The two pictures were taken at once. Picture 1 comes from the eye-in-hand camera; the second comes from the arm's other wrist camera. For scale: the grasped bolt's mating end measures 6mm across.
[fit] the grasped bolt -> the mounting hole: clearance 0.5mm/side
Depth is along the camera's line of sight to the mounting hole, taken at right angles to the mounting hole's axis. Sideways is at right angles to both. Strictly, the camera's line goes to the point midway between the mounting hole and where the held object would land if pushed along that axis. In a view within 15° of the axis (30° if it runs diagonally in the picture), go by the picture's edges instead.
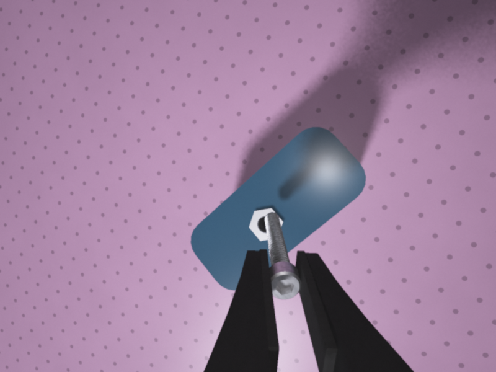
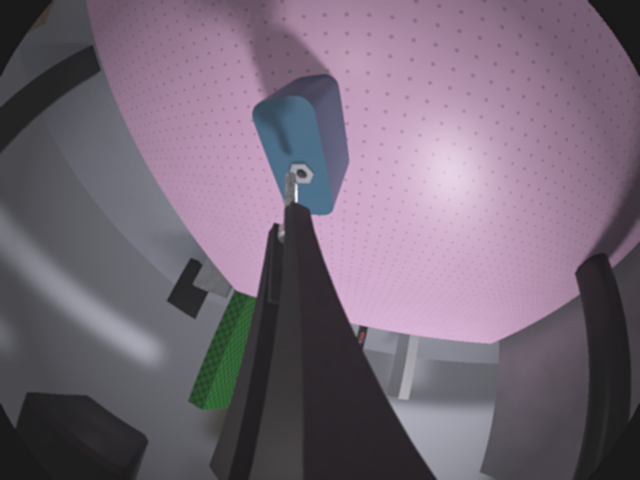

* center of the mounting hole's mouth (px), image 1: (265, 224)
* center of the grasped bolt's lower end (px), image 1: (271, 218)
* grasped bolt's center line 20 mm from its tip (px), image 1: (276, 241)
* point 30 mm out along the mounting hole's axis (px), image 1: (249, 238)
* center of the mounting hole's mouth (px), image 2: (301, 173)
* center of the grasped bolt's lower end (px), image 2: (290, 175)
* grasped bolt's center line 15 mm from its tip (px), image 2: (290, 192)
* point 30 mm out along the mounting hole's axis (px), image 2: (281, 208)
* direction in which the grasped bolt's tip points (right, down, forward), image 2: [-0.09, -0.76, 0.64]
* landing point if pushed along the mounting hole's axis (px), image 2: (297, 164)
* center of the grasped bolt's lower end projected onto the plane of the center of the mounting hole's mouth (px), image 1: (276, 214)
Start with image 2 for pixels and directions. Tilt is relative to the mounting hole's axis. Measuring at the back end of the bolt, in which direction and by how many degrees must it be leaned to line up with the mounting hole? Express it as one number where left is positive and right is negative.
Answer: +16°
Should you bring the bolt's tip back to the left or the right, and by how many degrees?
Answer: The right, 16°
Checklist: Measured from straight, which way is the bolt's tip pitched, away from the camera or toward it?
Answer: The tip is pitched 14° away from the camera.
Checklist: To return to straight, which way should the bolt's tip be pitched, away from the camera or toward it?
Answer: The tip should be pitched 14° toward the camera.
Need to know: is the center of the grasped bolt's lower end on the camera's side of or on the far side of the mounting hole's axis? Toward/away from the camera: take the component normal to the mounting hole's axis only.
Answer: camera's side
